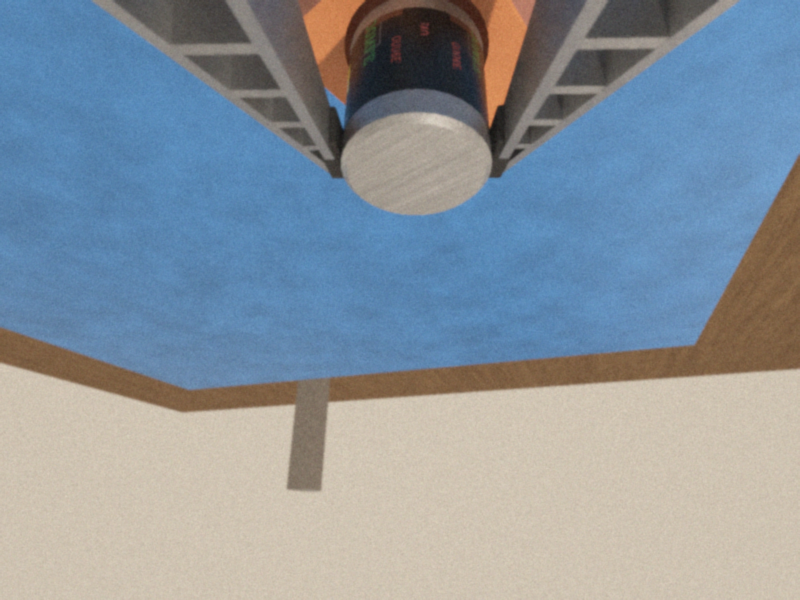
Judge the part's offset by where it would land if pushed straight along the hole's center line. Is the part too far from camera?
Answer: Yes

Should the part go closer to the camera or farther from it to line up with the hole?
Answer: Closer

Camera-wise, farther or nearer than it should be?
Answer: Farther
